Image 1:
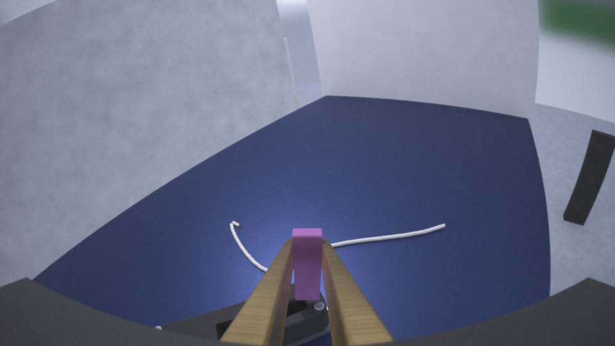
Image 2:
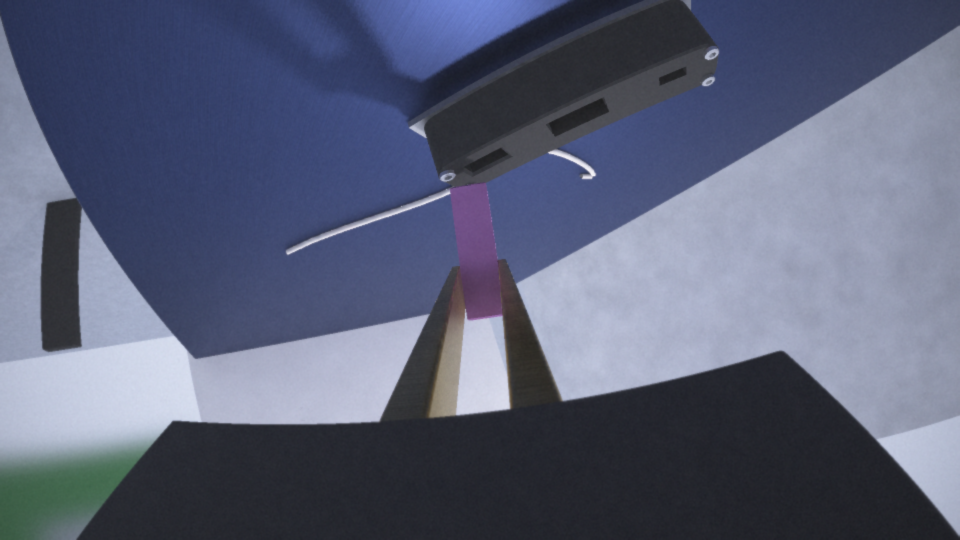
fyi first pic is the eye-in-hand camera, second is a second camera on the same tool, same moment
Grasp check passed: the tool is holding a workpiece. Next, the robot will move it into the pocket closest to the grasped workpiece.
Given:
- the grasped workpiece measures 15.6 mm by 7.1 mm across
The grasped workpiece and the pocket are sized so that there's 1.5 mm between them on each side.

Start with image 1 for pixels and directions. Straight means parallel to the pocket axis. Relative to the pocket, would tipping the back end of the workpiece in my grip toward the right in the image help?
No
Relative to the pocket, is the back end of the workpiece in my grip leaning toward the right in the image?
Yes
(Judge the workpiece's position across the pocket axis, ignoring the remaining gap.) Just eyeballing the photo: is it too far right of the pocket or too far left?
It's too far right.
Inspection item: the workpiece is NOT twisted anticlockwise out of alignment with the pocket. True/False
True
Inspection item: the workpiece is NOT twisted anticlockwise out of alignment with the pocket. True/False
True
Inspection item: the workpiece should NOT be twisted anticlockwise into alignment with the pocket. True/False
False
